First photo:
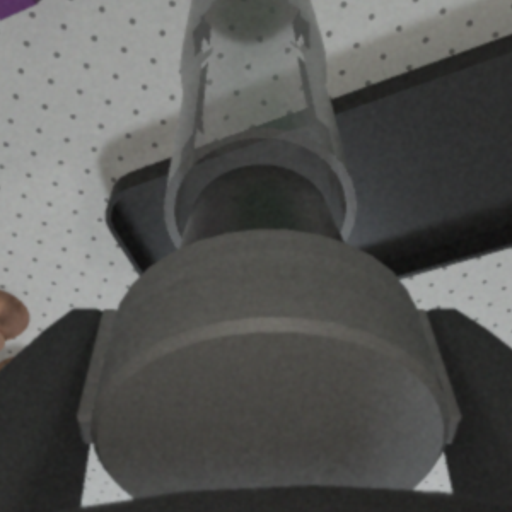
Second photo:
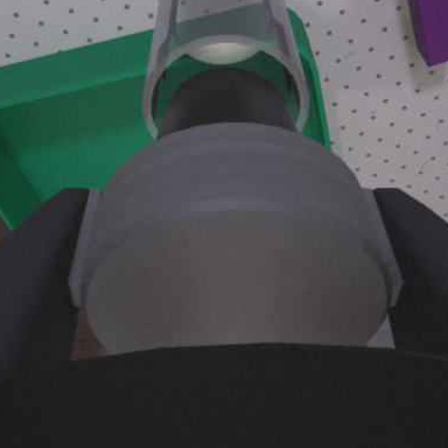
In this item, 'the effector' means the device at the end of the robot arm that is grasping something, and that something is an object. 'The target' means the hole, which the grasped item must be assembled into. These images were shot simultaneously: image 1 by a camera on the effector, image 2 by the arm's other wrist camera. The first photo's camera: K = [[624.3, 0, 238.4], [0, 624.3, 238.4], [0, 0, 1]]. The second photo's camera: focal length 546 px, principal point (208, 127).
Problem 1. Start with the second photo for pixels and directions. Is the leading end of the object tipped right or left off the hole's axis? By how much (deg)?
0°
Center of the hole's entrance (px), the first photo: (260, 214)
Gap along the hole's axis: 3 mm
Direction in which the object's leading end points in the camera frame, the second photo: [0.00, -0.60, 0.80]
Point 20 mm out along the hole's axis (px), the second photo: (228, 173)
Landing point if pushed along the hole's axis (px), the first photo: (259, 213)
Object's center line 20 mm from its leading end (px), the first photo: (263, 301)
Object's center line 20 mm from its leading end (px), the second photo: (229, 185)
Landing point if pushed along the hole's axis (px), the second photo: (226, 110)
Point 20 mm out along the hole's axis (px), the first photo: (263, 287)
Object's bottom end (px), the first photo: (259, 224)
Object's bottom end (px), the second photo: (226, 119)
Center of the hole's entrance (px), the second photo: (225, 109)
